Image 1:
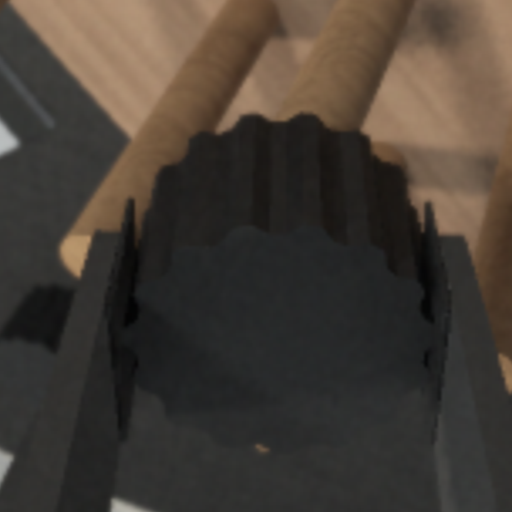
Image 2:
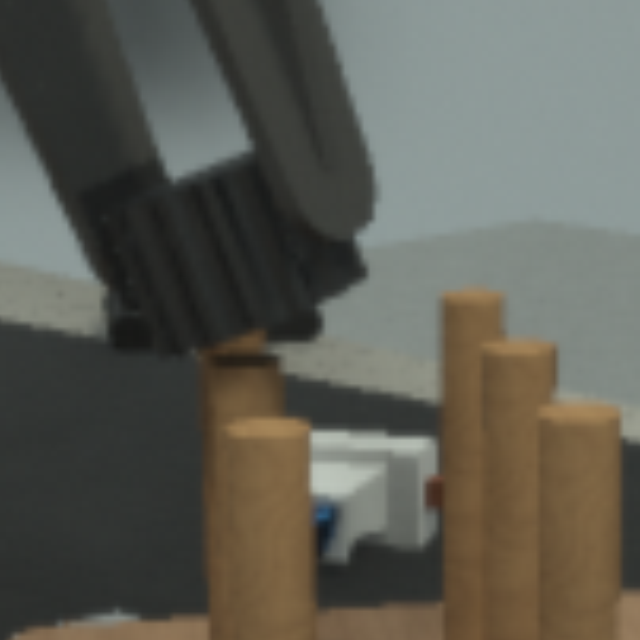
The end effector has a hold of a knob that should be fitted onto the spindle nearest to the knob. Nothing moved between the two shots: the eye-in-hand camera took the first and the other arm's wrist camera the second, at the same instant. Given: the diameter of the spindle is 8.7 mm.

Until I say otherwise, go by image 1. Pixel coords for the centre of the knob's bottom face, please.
[281, 228]
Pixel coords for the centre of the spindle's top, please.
[295, 172]
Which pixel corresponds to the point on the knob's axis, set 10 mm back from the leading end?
[280, 292]
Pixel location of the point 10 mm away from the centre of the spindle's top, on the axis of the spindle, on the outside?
[262, 239]
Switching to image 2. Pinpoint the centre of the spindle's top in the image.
[246, 359]
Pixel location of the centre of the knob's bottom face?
[262, 314]
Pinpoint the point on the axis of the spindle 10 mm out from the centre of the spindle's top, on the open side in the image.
[243, 275]
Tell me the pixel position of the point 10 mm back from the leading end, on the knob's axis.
[231, 235]
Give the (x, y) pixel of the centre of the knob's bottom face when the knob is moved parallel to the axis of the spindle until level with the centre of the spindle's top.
[263, 353]
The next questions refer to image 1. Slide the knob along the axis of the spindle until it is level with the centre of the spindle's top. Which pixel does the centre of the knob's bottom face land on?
[295, 197]
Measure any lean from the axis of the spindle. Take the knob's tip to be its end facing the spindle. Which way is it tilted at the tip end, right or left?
left
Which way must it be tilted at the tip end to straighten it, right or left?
right
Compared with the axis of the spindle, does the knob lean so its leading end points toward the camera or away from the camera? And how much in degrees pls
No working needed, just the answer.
14° away
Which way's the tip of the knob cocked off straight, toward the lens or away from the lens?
Away
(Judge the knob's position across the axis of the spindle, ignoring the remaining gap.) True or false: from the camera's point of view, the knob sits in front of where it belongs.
False
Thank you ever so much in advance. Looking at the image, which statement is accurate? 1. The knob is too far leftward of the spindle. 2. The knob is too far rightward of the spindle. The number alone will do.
2
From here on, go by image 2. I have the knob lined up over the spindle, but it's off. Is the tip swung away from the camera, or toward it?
Toward the camera.
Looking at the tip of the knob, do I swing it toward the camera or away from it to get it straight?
Away
